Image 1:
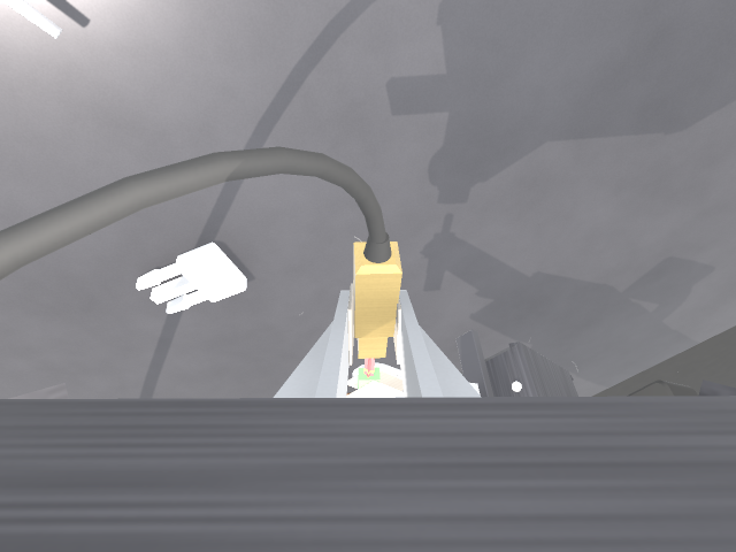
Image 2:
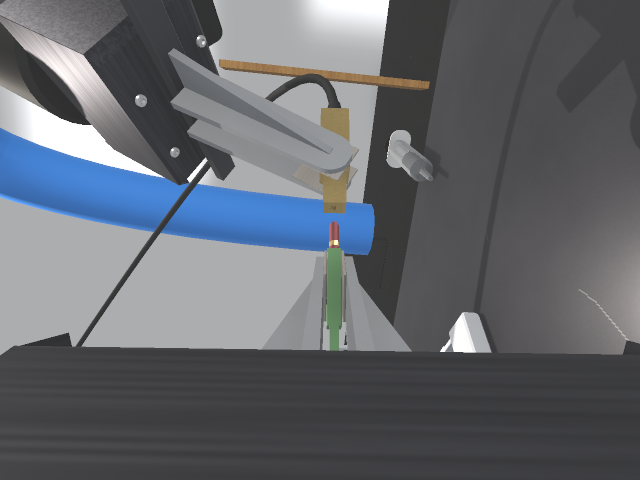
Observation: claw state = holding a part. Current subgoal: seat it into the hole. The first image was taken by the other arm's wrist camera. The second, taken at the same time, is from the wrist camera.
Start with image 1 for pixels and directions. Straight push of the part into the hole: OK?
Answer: Yes. It's lined up and straight, so slide it straight in.
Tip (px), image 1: (370, 356)
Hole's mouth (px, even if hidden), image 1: (371, 346)
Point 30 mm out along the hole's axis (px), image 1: (368, 387)
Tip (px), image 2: (334, 222)
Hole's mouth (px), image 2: (334, 207)
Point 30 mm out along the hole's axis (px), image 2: (334, 280)
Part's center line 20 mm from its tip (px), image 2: (334, 271)
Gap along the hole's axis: 6 mm
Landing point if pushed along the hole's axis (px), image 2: (334, 207)
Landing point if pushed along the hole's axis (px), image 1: (371, 346)
